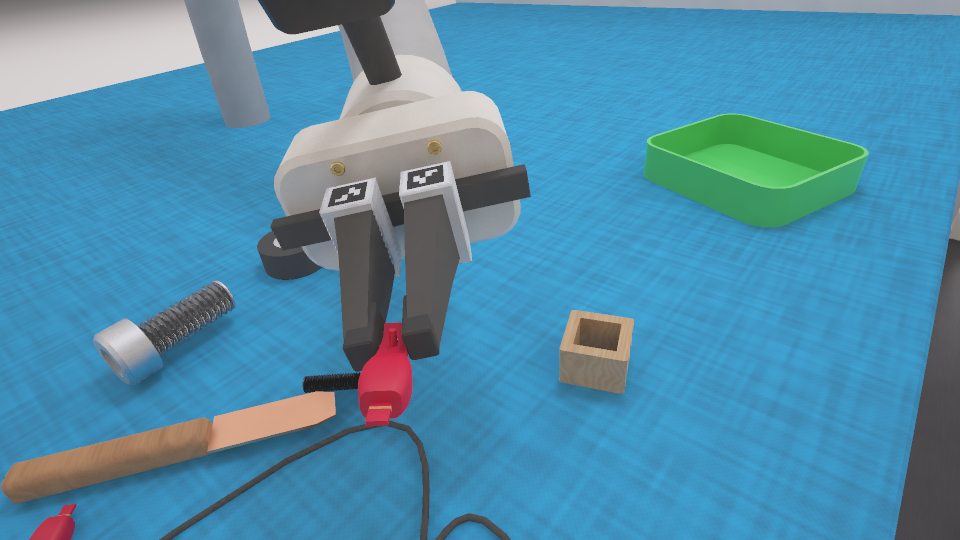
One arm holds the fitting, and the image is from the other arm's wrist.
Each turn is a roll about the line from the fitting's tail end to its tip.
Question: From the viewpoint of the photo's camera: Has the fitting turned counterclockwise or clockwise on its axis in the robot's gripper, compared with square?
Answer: Clockwise
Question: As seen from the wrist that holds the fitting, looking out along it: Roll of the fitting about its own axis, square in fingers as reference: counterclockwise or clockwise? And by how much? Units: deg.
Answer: Counterclockwise, 11.2°
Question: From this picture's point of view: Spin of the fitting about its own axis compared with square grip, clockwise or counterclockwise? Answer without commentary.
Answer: Clockwise
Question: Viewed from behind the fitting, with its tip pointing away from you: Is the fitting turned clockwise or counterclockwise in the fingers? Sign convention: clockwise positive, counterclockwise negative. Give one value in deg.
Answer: -11.2
